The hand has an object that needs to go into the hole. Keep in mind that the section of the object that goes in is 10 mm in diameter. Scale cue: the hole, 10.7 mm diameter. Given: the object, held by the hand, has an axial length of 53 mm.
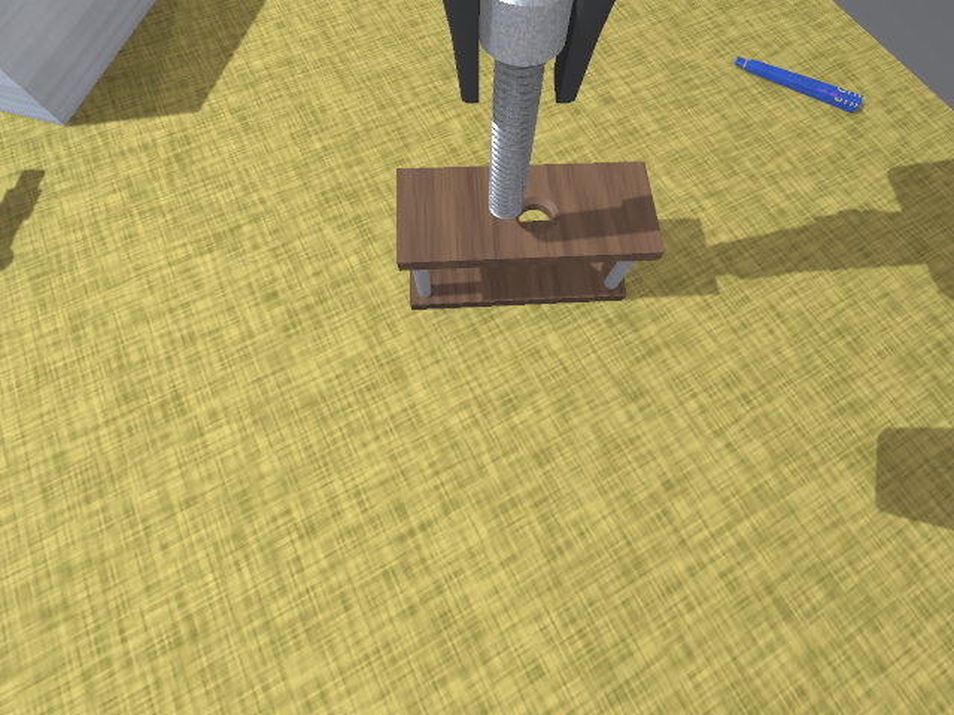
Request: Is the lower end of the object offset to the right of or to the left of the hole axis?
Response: left
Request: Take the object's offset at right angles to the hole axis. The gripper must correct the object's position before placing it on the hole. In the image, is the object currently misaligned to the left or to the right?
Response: To the left
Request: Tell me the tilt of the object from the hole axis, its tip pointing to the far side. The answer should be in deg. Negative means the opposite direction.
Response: -3
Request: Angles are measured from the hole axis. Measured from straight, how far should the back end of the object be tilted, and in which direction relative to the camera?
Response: 3°, toward the camera
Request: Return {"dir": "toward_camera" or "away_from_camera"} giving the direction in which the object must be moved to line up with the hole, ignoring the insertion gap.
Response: {"dir": "away_from_camera"}
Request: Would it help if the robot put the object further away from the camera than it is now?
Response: Yes
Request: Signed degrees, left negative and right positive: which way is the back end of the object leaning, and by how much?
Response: -2°
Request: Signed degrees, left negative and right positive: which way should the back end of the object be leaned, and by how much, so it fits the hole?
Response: +2°
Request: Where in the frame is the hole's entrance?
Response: [536, 214]
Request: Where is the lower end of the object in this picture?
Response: [505, 206]
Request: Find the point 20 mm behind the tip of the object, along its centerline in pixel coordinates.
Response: [511, 145]
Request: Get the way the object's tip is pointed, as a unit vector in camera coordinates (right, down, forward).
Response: [0.00, 0.35, 0.94]
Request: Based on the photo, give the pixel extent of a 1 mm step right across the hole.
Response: 3.2
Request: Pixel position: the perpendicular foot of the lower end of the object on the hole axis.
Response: [544, 188]
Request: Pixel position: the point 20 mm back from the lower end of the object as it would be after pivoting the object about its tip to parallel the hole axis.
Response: [514, 149]
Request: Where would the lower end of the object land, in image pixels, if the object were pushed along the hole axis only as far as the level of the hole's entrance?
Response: [501, 231]
